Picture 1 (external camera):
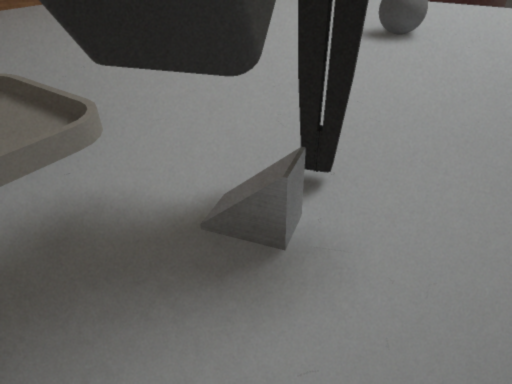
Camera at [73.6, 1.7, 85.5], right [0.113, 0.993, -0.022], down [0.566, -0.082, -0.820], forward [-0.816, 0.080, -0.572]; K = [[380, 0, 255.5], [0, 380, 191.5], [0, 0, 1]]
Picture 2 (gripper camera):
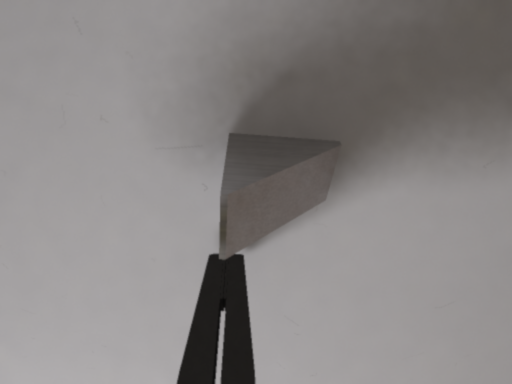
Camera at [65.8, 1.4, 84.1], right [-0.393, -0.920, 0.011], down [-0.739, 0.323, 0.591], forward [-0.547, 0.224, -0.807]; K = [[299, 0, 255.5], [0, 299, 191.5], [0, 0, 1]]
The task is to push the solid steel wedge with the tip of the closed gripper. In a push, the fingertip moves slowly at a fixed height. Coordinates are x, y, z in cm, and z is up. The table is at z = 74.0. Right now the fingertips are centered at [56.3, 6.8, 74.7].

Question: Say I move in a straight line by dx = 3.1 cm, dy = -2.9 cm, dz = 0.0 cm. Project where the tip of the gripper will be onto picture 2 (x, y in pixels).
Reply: [259, 190]

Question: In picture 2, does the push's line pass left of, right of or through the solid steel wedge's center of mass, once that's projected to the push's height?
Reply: Through it

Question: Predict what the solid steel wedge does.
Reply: It slides along with almost no turn.
